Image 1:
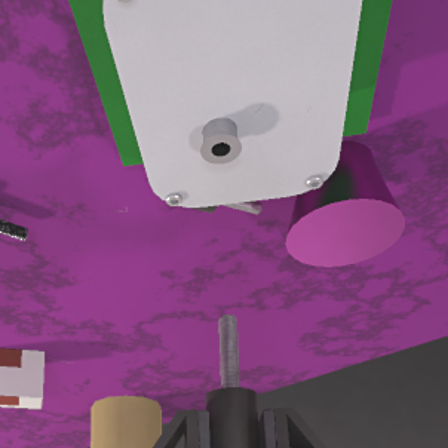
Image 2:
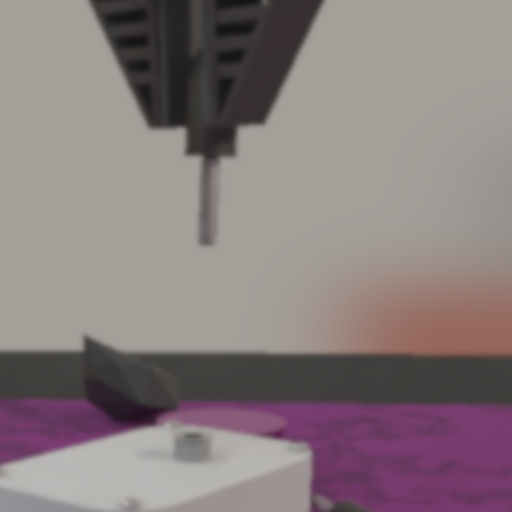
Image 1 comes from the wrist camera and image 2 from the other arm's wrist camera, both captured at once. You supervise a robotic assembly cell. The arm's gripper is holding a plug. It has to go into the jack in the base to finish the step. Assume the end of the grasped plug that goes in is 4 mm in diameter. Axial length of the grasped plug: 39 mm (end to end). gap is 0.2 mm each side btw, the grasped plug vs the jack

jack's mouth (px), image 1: (220, 149)
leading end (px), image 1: (227, 317)
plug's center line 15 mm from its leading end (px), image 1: (230, 382)
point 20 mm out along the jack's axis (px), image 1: (224, 223)
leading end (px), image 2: (207, 245)
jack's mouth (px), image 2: (192, 435)
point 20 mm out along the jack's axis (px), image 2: (193, 345)
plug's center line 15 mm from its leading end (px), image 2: (210, 171)
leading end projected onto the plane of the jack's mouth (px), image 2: (204, 433)
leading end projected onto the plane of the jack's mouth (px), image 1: (220, 160)
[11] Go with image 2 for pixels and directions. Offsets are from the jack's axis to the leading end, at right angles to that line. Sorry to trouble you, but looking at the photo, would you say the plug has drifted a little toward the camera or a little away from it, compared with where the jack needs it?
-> away
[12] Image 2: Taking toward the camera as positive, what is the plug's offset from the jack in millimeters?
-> -2.7 mm
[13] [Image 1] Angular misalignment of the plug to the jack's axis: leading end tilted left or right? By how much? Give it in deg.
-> 1° right
